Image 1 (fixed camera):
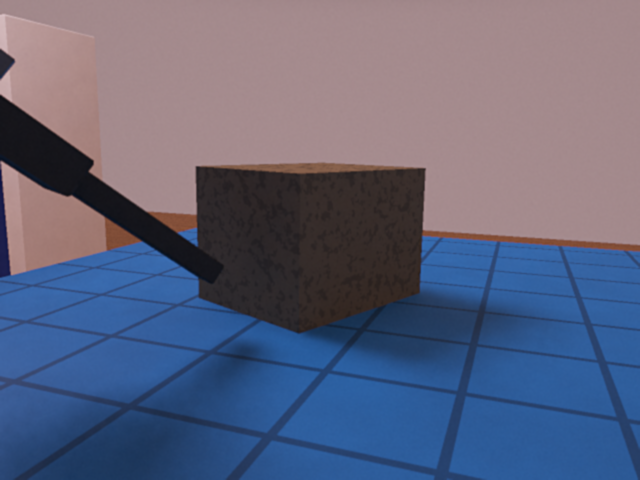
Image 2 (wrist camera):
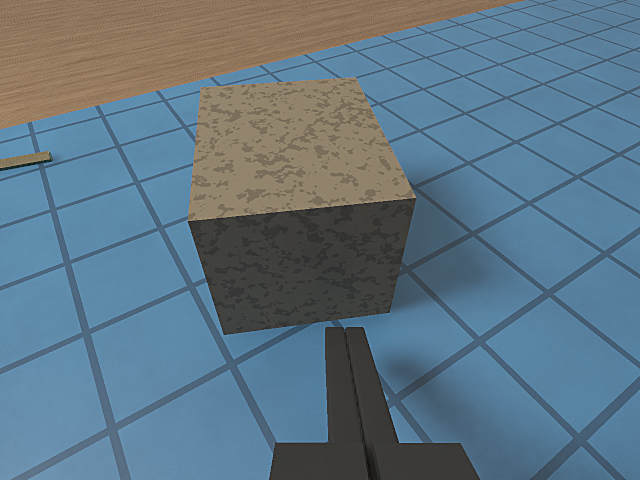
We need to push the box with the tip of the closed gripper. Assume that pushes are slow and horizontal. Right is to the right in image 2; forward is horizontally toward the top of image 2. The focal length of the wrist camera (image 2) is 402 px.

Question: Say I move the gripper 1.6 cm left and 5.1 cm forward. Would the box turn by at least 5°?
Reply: No

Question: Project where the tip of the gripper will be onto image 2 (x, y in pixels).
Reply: (305, 241)
